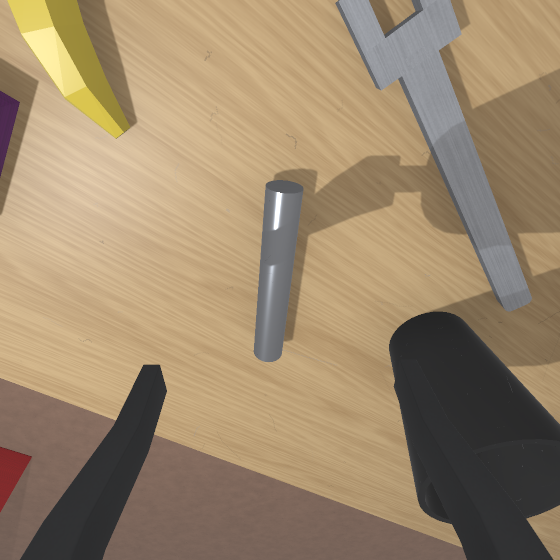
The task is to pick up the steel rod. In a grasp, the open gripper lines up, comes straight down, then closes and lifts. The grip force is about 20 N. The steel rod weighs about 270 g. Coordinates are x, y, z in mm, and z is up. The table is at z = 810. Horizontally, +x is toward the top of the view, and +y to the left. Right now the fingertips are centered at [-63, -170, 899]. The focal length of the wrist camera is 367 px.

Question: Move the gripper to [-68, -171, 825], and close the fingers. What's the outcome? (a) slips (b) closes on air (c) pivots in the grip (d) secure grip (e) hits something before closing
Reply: a

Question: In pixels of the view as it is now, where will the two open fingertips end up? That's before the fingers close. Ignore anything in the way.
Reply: [198, 286] and [361, 283]

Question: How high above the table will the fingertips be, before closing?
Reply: 15 mm
